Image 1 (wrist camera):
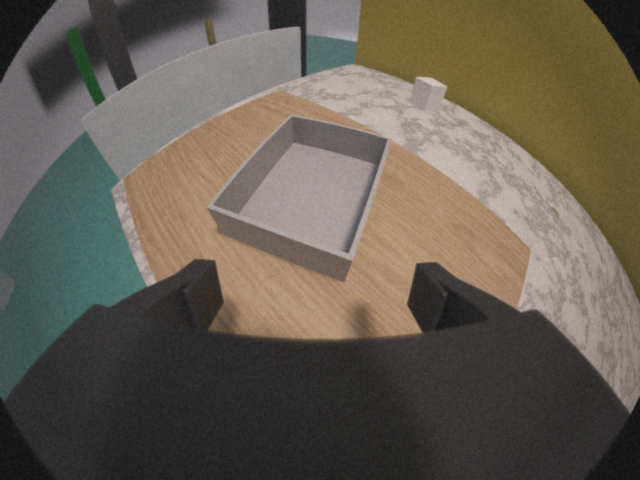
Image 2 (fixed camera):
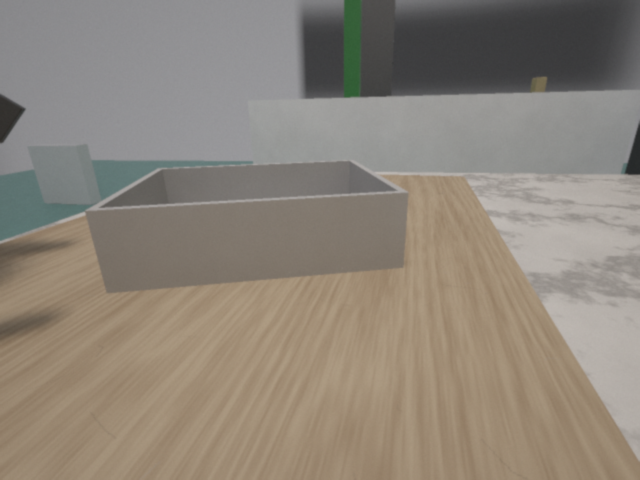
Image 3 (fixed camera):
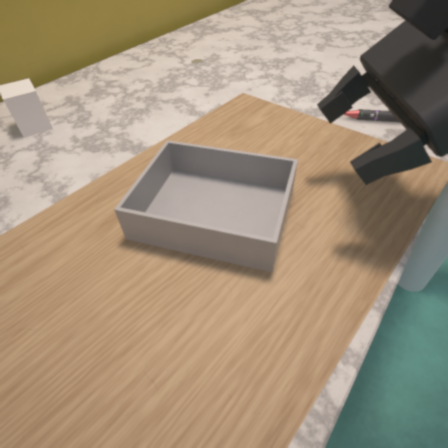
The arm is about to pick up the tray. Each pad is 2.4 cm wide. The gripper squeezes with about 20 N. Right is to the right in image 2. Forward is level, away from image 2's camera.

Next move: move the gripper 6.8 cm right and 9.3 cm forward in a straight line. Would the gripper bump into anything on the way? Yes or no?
No
